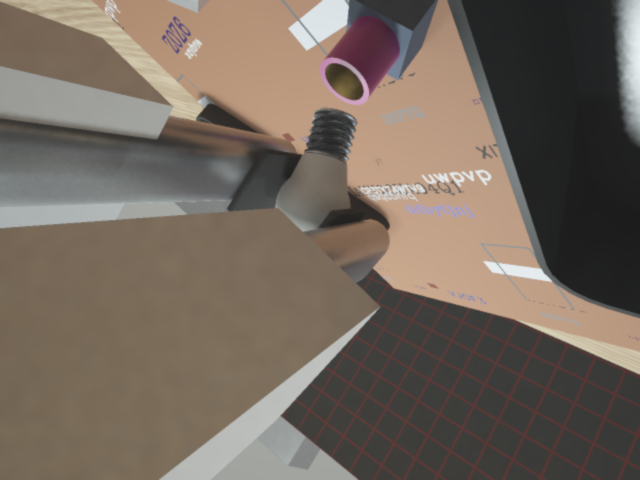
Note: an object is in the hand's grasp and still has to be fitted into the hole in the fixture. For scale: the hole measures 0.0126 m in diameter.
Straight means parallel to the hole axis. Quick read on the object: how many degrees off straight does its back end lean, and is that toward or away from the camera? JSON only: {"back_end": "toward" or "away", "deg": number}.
{"back_end": "away", "deg": 8.6}
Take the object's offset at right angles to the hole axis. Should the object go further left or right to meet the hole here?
left
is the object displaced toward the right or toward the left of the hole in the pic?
toward the right
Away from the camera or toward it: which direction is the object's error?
Toward the camera.
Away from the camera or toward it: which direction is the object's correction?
Away from the camera.
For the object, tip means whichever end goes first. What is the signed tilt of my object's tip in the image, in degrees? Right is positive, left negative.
-22.3°
